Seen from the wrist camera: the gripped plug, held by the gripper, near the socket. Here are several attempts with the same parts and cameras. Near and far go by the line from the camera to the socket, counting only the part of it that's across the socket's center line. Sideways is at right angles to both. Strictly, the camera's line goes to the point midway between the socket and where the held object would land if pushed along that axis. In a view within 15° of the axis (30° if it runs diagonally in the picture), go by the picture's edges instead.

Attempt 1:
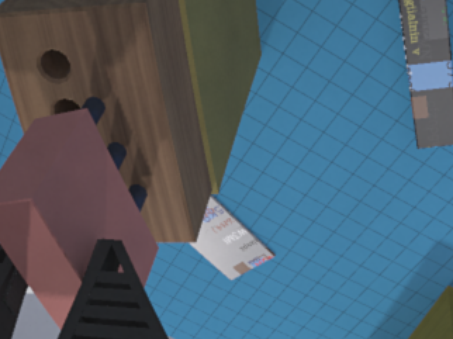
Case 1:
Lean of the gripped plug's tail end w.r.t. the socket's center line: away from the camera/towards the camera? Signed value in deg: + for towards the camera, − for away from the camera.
-3.1

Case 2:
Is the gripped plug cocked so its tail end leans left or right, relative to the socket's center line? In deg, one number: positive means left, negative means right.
0.2
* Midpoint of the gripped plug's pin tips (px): x=117, y=150
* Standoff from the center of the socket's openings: 1 mm

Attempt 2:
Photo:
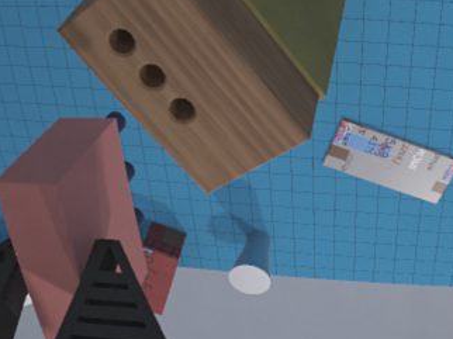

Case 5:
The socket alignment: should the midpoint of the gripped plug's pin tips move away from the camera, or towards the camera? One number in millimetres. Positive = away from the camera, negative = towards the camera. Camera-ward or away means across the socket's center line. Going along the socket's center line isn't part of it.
-3

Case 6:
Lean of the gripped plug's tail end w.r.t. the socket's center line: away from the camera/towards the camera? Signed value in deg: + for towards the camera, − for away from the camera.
7.0

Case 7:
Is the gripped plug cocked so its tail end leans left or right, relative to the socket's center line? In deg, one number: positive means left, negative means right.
6.8
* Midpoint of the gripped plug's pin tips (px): x=125, y=170
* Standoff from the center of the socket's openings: 31 mm

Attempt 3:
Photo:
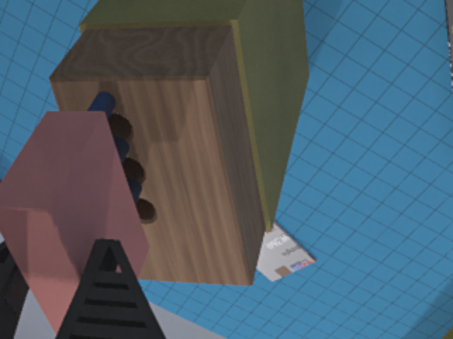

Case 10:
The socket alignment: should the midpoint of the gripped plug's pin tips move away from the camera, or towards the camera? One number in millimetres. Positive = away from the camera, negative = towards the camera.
7

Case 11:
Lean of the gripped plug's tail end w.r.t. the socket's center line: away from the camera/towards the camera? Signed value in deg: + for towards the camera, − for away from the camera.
-2.1
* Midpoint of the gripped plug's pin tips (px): x=119, y=145
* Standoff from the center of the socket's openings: 1 mm

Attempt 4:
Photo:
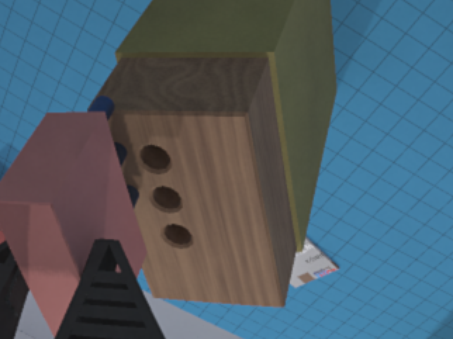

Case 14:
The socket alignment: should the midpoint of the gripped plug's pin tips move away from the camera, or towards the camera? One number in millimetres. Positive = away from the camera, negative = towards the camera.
8

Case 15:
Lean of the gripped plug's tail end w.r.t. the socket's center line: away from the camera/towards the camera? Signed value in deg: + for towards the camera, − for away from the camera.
2.8

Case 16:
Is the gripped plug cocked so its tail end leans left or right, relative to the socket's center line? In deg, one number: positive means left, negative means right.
-0.6
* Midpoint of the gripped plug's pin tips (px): x=117, y=150
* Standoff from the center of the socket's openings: 1 mm

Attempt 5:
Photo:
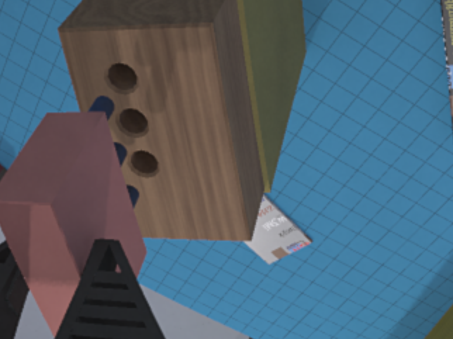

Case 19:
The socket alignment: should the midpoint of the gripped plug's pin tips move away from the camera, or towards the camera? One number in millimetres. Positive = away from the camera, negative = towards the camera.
0

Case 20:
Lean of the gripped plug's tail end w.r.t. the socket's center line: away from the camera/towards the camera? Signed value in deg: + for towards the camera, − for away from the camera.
0.0

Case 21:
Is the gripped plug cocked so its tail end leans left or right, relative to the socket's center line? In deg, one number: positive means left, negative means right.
0.0
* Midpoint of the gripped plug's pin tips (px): x=117, y=150
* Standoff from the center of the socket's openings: 11 mm

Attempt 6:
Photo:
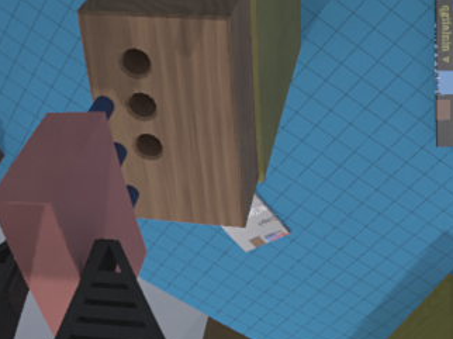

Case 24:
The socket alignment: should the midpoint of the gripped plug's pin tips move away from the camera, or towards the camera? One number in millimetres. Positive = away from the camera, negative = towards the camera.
0

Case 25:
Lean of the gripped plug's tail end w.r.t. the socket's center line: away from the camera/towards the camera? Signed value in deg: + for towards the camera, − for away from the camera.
0.0

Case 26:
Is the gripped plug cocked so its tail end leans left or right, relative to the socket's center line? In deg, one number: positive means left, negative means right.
0.0
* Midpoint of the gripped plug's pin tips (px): x=117, y=150
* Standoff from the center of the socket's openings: 18 mm

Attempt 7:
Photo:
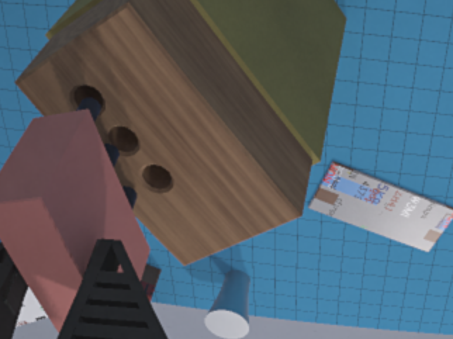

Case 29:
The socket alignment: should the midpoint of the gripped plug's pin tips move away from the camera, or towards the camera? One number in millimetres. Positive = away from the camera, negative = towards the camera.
-3

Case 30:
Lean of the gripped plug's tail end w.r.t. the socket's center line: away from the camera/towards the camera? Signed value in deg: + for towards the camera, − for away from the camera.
2.6

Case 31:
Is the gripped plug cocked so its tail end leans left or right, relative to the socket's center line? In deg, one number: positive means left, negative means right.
-2.2
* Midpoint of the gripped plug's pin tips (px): x=109, y=152
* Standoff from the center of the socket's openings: 1 mm
